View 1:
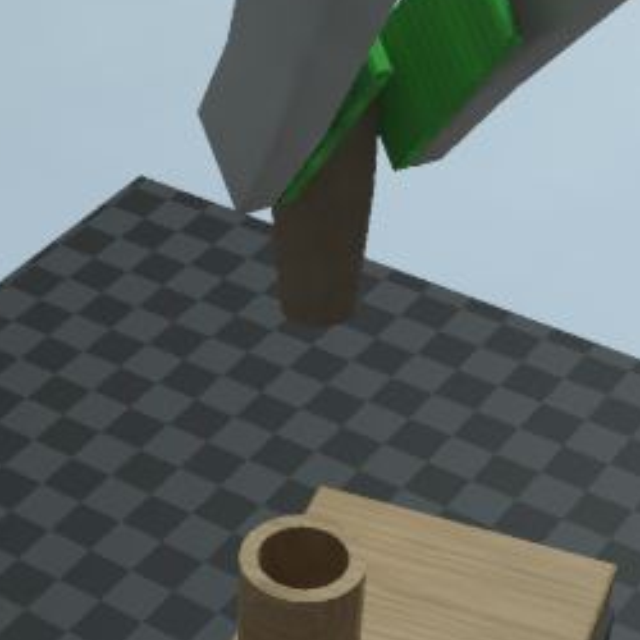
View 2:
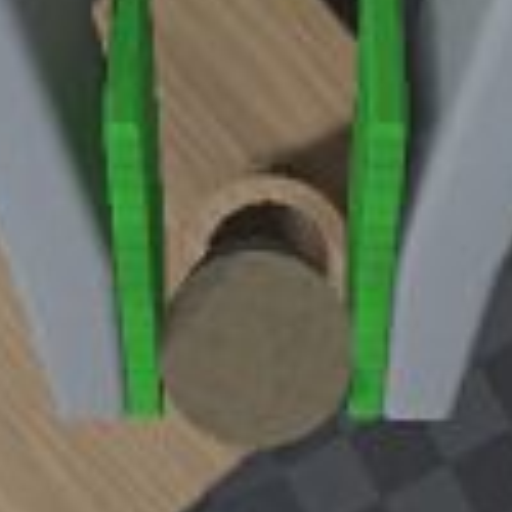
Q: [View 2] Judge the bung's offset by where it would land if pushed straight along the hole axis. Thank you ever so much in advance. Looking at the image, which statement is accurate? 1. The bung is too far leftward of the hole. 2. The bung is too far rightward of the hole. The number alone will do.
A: 1
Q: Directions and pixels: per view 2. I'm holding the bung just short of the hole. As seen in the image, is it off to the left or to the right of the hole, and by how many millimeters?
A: To the left, 1.2 mm
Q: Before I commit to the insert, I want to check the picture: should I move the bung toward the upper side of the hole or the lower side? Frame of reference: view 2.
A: Move it toward the upper side in the picture.
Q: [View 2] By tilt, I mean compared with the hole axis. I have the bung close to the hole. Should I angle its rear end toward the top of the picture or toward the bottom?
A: Top
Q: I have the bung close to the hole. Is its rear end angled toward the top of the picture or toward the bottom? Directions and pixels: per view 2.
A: Bottom
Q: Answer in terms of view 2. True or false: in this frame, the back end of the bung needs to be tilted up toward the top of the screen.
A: True
